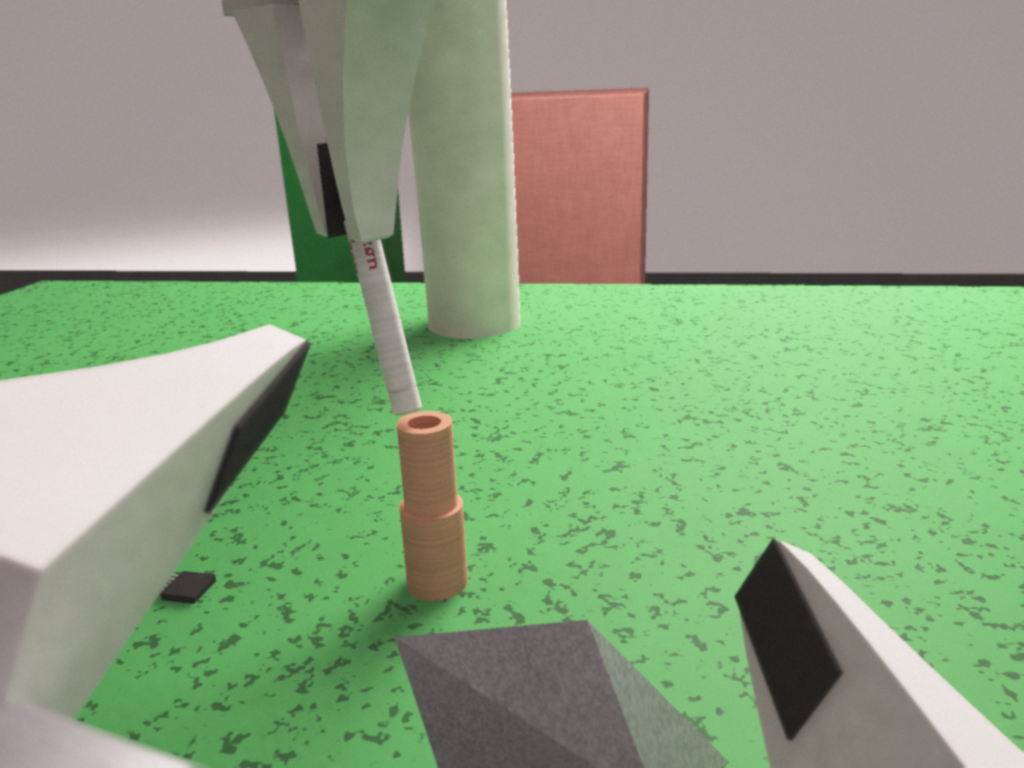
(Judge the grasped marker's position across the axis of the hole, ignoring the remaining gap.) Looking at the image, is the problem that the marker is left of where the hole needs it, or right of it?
It's left of it.

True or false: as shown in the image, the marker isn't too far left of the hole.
False

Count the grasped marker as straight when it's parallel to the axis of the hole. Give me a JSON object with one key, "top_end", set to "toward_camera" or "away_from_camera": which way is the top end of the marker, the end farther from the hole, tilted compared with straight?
{"top_end": "away_from_camera"}

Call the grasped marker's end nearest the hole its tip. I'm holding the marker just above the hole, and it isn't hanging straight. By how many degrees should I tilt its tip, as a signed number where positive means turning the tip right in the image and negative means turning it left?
-9.0°

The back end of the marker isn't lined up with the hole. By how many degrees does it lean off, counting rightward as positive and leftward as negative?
-9.0°
